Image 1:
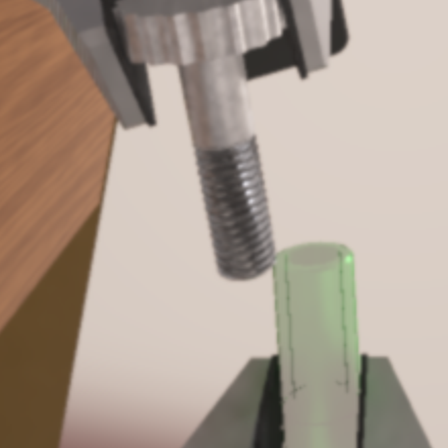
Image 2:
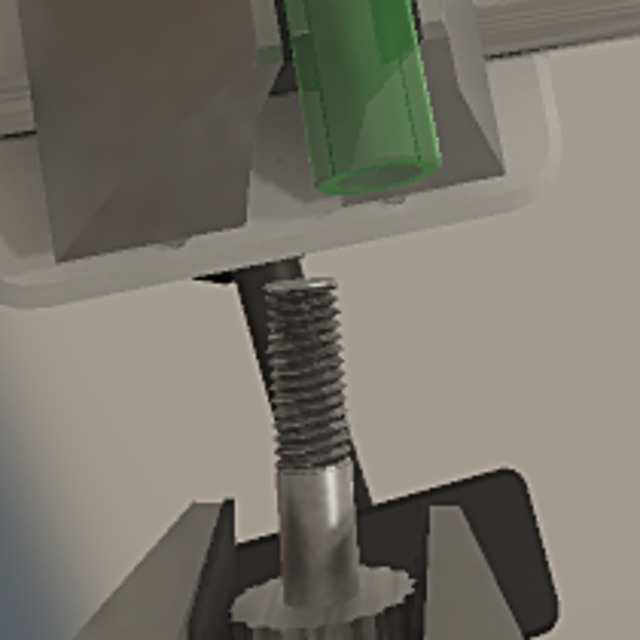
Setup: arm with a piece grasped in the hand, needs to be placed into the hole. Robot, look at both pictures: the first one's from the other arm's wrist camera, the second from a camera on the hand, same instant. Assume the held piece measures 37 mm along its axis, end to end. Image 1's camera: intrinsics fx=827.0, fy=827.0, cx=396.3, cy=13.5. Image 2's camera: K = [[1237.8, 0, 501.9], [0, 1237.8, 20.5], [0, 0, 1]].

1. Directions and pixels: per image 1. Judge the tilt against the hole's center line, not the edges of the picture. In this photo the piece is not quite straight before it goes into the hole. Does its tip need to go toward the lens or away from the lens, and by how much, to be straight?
Toward the lens, 12.1°
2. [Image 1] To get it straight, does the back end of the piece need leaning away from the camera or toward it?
Away from the camera
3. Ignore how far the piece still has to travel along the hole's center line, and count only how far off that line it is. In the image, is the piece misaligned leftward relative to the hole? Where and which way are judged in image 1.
Yes
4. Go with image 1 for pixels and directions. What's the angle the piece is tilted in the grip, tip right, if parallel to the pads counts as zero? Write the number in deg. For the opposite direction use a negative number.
-6.7
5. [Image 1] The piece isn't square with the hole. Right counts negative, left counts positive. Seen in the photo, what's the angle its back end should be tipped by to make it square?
-5.3°
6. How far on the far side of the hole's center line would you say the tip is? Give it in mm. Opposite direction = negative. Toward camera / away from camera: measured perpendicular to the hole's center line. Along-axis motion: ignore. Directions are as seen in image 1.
-16
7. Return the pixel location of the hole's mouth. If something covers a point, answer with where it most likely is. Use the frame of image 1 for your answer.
(312, 255)
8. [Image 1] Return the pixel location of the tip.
(247, 264)
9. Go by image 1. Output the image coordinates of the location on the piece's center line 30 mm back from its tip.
(207, 48)
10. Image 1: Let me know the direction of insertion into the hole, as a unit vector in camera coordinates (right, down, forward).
[0.05, 1.00, 0.07]
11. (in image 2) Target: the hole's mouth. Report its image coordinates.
(379, 178)
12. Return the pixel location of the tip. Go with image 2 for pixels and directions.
(301, 280)
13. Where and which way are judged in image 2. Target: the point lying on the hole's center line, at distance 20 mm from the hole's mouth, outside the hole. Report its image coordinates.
(417, 391)
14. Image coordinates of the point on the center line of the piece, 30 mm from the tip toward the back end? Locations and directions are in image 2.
(321, 579)
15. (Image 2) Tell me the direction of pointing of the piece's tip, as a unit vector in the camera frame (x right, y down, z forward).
[-0.09, -0.99, 0.14]
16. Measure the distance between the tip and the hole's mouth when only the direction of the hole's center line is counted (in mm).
6 mm
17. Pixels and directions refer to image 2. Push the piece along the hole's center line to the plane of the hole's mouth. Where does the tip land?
(293, 228)
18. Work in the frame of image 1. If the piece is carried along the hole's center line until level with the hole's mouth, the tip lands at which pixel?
(250, 306)
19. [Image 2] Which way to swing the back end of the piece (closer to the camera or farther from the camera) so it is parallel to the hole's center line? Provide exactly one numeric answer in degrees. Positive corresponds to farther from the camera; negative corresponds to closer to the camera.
-12.0
